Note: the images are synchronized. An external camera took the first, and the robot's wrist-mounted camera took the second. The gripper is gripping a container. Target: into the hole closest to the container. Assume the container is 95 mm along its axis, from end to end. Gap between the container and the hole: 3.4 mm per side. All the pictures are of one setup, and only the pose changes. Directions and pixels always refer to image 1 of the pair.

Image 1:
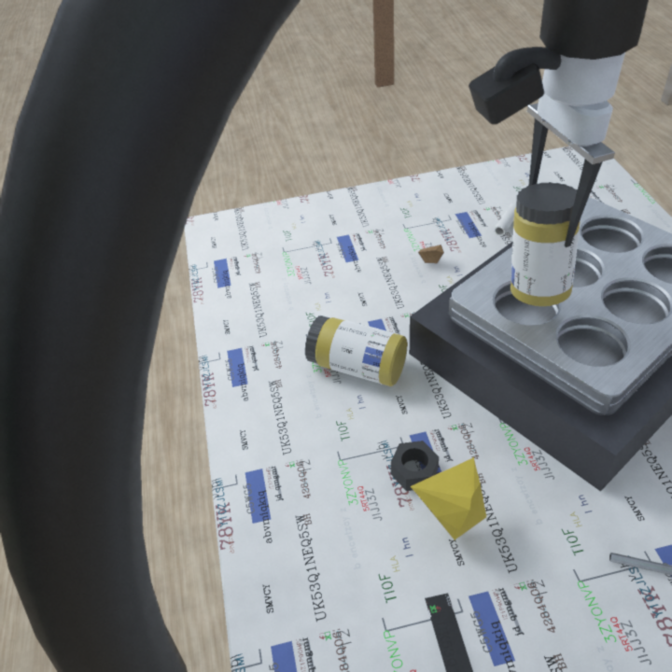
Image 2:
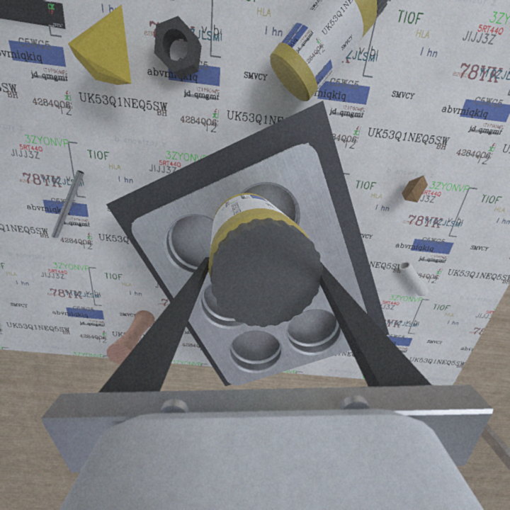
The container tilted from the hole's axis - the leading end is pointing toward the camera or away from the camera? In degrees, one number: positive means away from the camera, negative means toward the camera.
-6
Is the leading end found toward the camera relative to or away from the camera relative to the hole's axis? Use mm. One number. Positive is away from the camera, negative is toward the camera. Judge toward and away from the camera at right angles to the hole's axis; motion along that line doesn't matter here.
-13
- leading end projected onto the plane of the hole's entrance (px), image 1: [536, 312]
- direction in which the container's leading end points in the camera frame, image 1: [0.13, 0.78, 0.61]

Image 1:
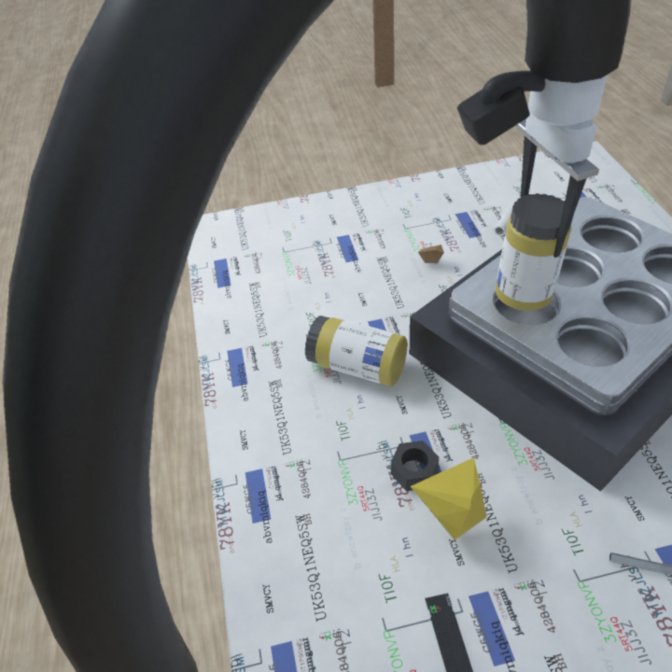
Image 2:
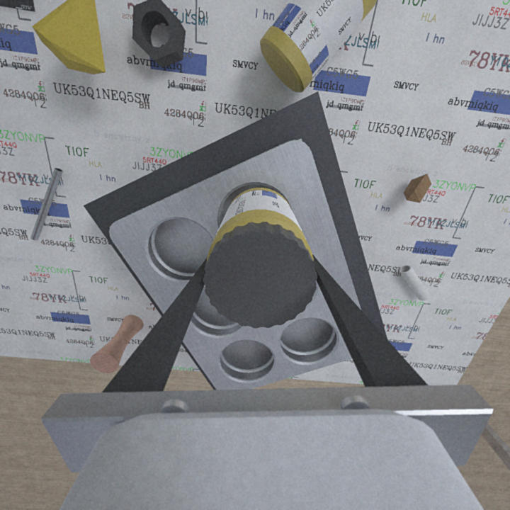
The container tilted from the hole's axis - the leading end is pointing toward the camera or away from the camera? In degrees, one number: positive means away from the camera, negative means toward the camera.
-1
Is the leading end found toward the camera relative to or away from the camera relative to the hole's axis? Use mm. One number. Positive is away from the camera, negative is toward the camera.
+1
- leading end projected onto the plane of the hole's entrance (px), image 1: [522, 299]
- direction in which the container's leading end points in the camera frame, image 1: [0.03, 0.70, 0.72]

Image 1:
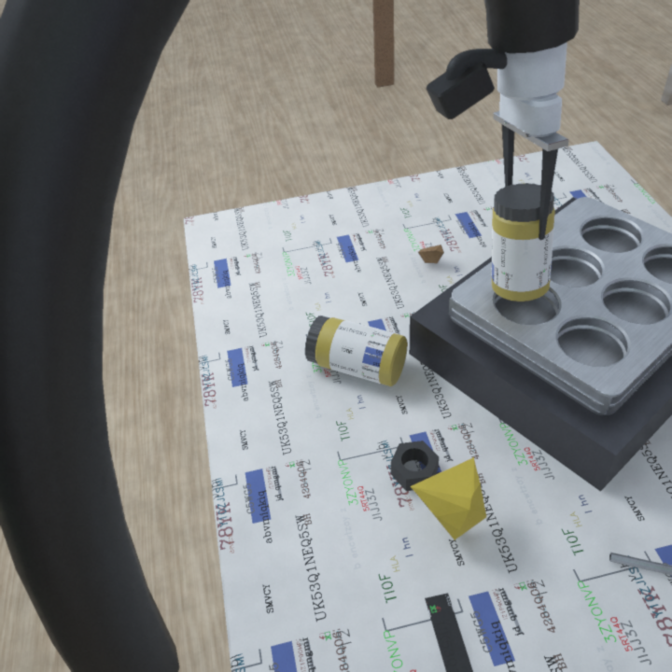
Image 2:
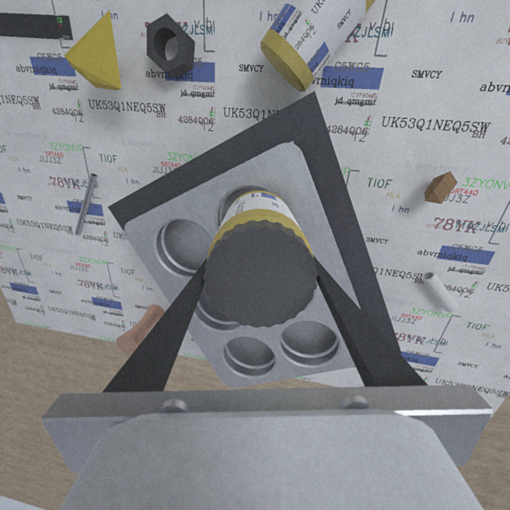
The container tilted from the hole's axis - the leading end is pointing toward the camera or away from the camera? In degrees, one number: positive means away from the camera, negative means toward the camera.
-7
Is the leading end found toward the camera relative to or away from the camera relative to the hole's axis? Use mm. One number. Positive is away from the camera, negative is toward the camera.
+6
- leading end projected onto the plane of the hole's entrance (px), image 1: [518, 295]
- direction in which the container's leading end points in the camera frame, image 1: [0.14, 0.79, 0.60]

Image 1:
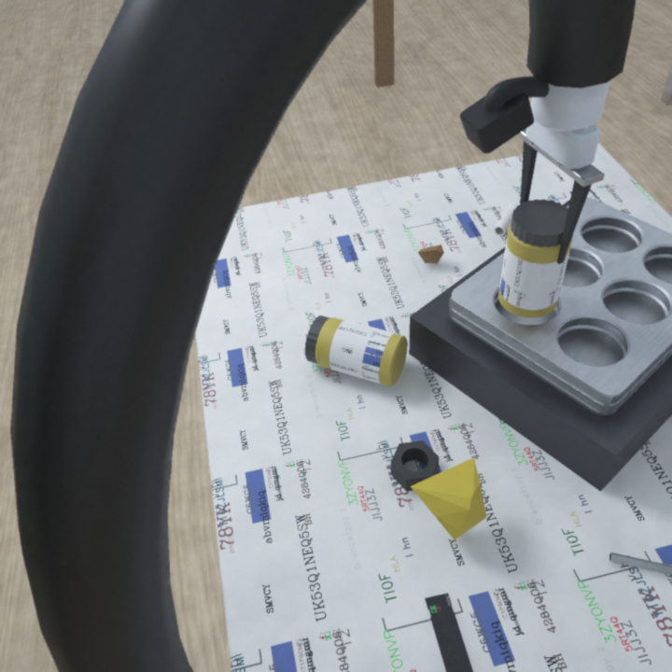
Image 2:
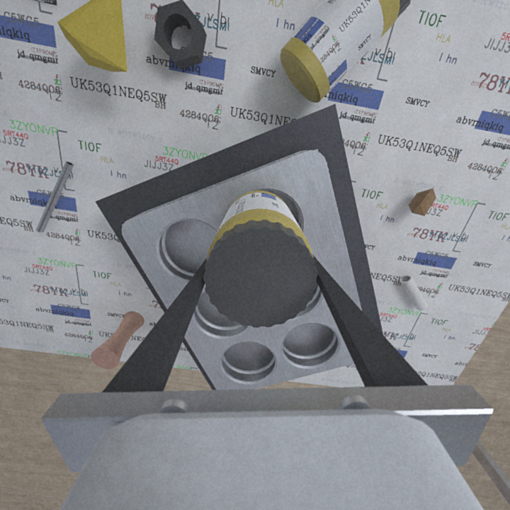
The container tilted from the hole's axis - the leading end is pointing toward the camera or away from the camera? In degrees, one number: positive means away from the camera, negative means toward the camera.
0
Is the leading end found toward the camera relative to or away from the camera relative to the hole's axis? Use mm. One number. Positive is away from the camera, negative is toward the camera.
-9
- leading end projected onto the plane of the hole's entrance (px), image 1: [525, 307]
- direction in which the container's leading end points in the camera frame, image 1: [0.07, 0.69, 0.72]

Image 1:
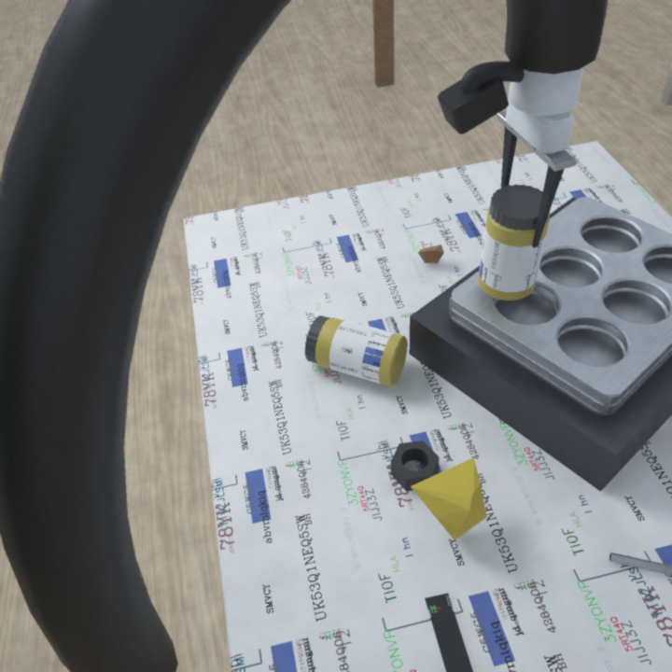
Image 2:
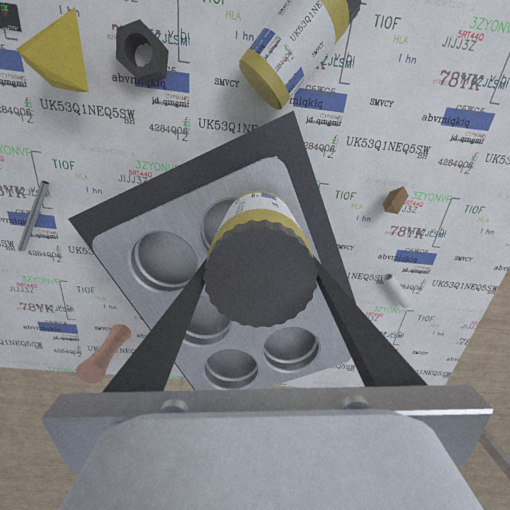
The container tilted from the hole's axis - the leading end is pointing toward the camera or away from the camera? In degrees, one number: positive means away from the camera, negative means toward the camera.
0
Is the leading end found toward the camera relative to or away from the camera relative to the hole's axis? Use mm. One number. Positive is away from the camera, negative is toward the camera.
+10
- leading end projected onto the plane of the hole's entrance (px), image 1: [504, 291]
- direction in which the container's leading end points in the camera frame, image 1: [0.05, 0.69, 0.72]

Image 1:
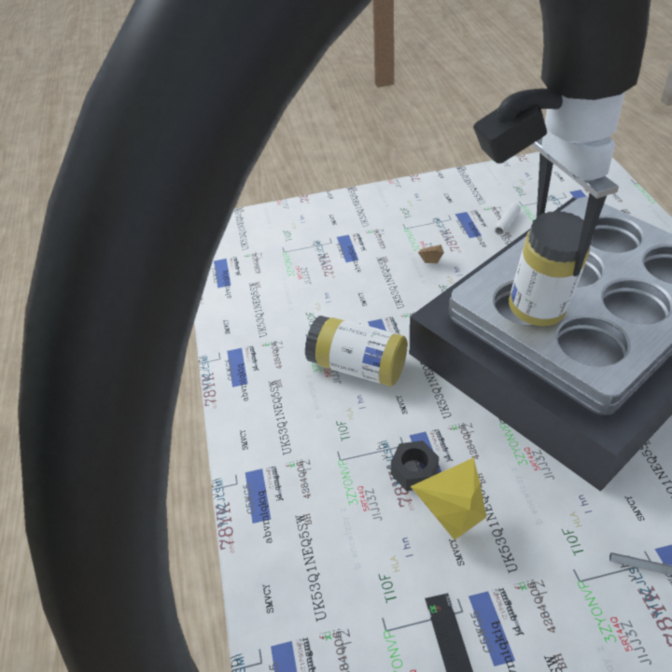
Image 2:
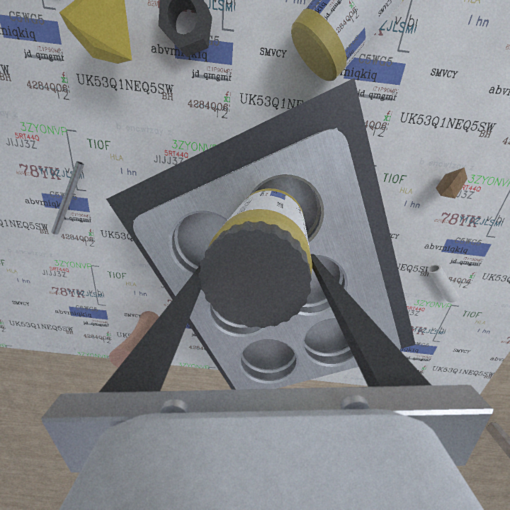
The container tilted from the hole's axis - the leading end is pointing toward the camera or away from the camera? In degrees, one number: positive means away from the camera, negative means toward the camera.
+4
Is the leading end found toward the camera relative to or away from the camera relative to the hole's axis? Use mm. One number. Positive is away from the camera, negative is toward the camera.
-6
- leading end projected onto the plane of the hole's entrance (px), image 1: [536, 307]
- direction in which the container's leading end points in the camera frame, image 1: [0.02, 0.63, 0.78]
